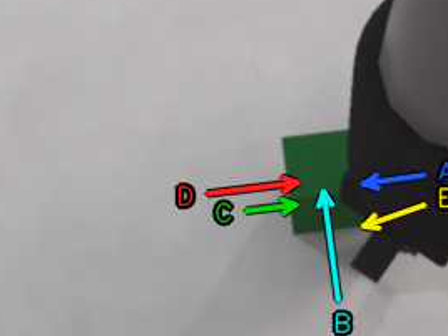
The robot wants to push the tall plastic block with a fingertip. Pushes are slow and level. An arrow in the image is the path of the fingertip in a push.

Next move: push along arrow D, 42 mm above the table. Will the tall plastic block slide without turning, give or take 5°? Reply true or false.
true
